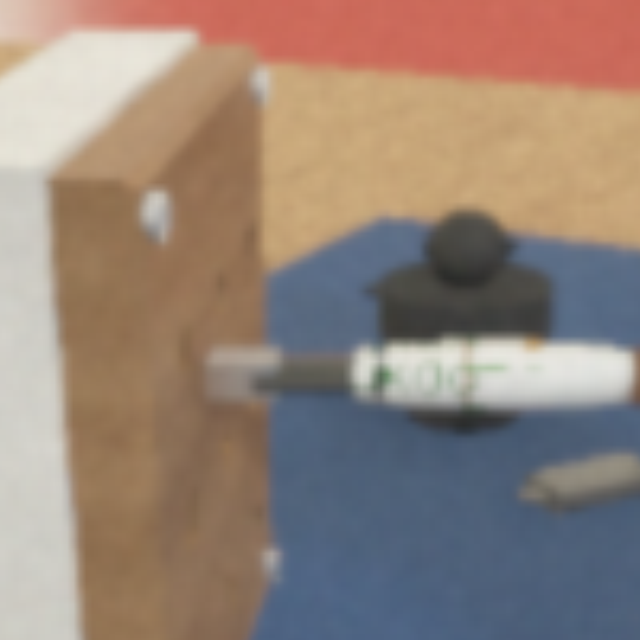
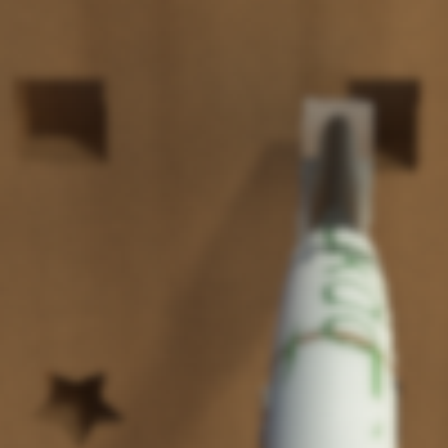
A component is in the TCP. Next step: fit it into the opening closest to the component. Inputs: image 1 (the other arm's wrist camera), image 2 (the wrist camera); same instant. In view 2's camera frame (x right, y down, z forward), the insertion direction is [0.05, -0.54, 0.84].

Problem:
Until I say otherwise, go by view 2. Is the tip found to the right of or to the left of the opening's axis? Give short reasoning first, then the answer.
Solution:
Tip at (335, 142), opening at (383, 125)
Gap along the axis ≈ 2.9 mm
Pushed straight in, it lands at (336, 126)
Its miss has a component of 46.7 px left
Scale that way ≈ 13.28 px/mm
Offset = 46.7 / 13.28 = 3.5 mm
So: Left
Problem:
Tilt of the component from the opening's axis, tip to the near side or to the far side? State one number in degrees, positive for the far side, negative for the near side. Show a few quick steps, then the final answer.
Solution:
If it were straight, the component would be seen about 25° from end-on
It's seen about 28° from end-on
Its back end leans 28 - 25 = 3° to the far side, so its tip points to the near side
So: -3
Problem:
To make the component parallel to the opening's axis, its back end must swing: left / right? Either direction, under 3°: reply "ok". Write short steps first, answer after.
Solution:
Tip at (335, 142)
30 mm back along its center line: (331, 371)
If it were straight, that would be at (328, 349)
The difference has a component of 3.0 px right
At about 16.3 px/mm, that's 3.0 / 16.3 = 0.2 mm
Its back end leans asin(0.2 / 30) = 0° that way
So: ok
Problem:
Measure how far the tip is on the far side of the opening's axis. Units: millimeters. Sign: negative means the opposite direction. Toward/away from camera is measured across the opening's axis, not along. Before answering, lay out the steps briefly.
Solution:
View 2: tip at (335, 142), opening at (383, 125)
View 1: tip at (208, 374), opening at (186, 348)
Let g be the gap along the axis, d the offset away from view 2's camera, and s the offset to the right in view 2
s ≈ -3.5 mm
In view 2 it looks 1.2 mm out along the axis: 0.41 g + 0.91 d + 0.03 s = 1.2
In view 1 it looks 3.1 mm out along the axis: 0.98 g + 0.19 d - 0.07 s = 3.1
Solving: g = 2.9 mm, d = 0.1 mm
So: 0.1
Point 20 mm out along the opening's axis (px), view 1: (339, 352)
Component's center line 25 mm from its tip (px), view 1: (400, 375)
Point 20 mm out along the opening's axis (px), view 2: (384, 250)
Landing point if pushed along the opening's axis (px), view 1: (187, 373)
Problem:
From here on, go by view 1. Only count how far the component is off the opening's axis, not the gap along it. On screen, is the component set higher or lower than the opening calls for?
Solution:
lower
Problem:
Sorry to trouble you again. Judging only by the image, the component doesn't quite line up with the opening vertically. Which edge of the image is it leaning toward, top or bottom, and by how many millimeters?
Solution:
Bottom, 3.3 mm
